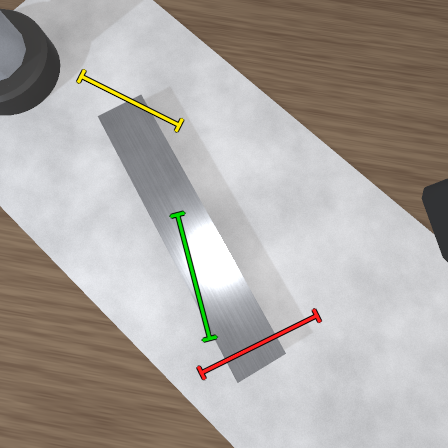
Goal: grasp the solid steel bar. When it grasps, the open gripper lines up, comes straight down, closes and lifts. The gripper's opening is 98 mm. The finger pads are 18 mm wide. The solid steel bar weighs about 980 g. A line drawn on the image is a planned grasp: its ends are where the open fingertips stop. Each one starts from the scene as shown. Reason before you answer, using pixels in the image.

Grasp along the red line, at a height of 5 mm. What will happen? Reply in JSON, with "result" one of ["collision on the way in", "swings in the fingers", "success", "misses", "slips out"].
Open fingertips: (201, 372) and (316, 315)
Way in: clear.
The fingers overlap it by 8 mm from their tips.
Width at the pads: 42 mm
Once gripped, the pads press on it about 5° from head-on.
Weight: about 980 g
Center of mass: (186, 228), 105 mm horizontally from the middle of where it's gripped
That's more twist than the pads can resist.
Answer: {"result": "swings in the fingers"}

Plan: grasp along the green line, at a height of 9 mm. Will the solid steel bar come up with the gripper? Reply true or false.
Open fingertips: (177, 214) and (209, 338)
Way in: a finger hits the solid steel bar at (219, 340).
Answer: false
